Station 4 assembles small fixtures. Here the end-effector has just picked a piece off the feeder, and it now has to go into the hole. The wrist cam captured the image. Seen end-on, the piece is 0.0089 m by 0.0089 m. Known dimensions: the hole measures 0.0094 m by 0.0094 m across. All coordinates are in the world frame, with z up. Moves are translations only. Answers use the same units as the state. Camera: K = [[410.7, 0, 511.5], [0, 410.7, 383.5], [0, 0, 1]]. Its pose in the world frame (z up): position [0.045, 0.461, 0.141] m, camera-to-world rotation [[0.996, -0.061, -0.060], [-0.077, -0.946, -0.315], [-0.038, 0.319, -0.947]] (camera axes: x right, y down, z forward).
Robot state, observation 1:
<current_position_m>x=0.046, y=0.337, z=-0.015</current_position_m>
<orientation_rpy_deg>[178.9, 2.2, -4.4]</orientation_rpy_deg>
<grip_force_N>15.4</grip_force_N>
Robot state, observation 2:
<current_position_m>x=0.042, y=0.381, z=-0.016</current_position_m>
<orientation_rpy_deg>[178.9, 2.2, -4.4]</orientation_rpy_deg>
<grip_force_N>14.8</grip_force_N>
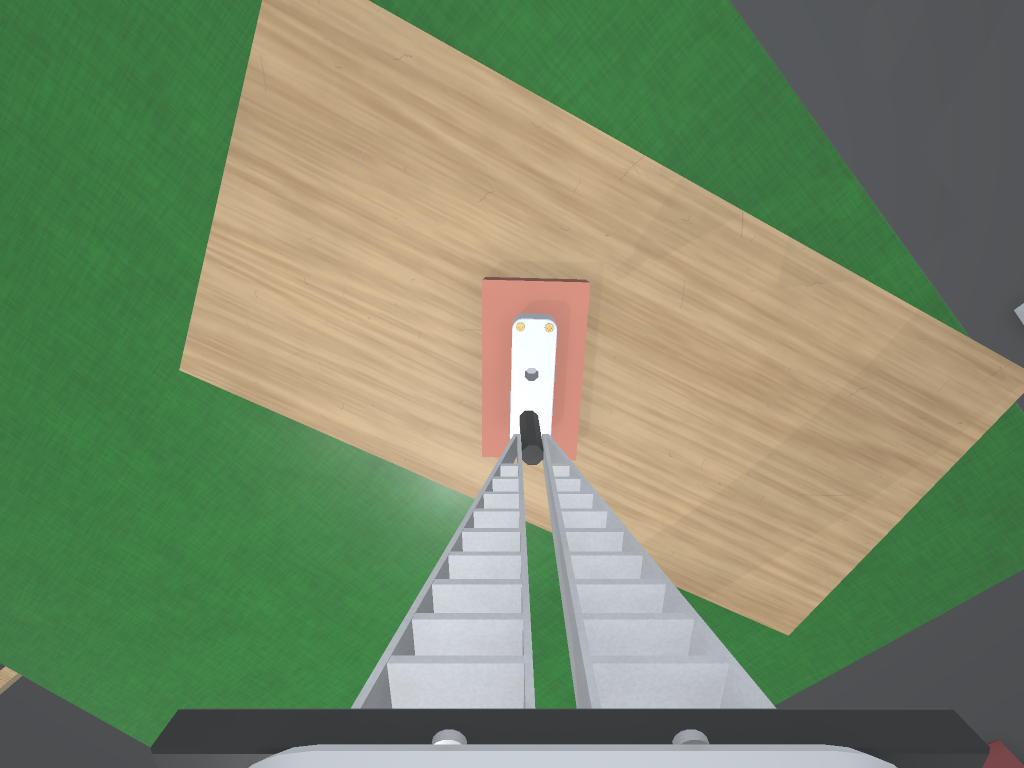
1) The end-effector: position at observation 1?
x=0.046, y=0.337, z=-0.015
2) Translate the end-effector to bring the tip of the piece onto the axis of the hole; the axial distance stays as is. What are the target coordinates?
x=0.044, y=0.376, z=-0.016
